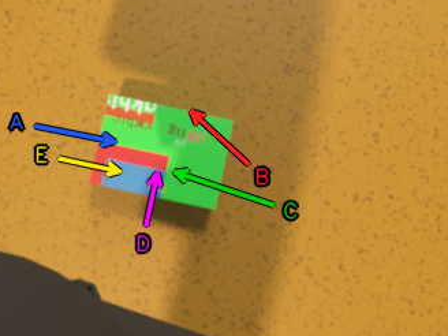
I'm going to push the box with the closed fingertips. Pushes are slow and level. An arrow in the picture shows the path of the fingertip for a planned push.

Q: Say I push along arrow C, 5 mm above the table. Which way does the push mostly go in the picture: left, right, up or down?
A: left

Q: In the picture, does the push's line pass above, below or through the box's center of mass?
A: Below it

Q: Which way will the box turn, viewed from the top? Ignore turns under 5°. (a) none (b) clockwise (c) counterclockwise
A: b
